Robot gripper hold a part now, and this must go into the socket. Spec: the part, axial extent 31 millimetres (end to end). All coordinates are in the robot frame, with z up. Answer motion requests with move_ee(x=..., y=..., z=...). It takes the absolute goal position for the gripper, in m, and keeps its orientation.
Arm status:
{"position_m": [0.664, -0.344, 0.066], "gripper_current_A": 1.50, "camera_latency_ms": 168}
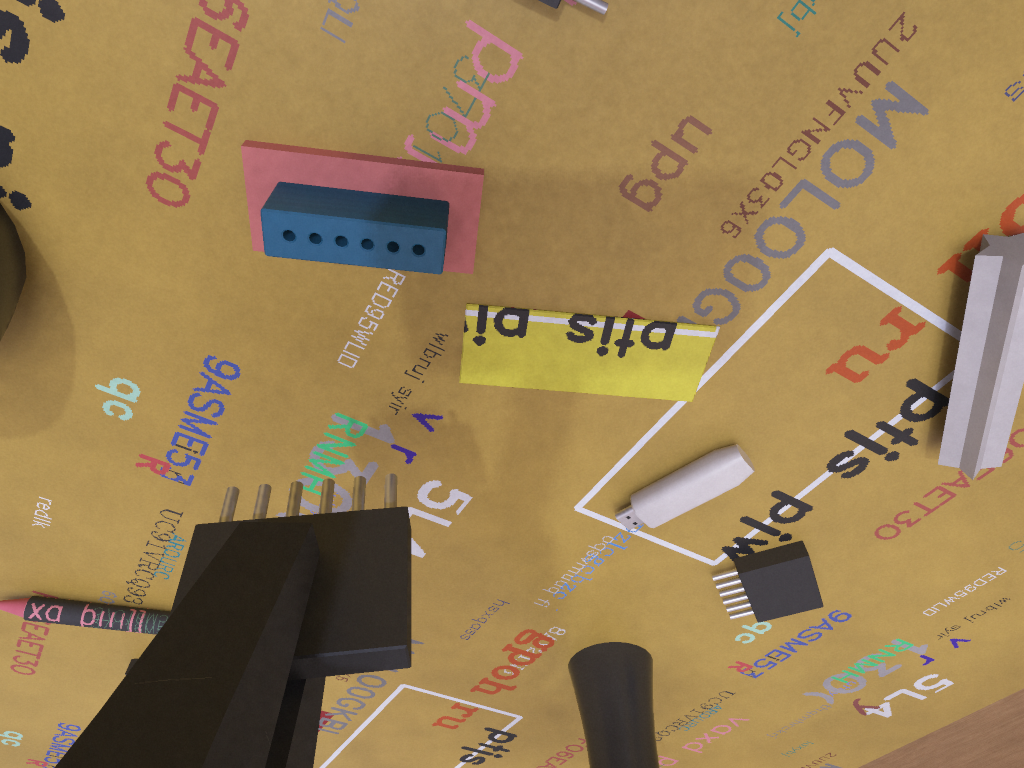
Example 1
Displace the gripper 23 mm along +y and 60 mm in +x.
move_ee(x=0.724, y=-0.321, z=0.066)
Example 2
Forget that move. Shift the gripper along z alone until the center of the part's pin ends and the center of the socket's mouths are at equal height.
move_ee(x=0.664, y=-0.344, z=0.020)
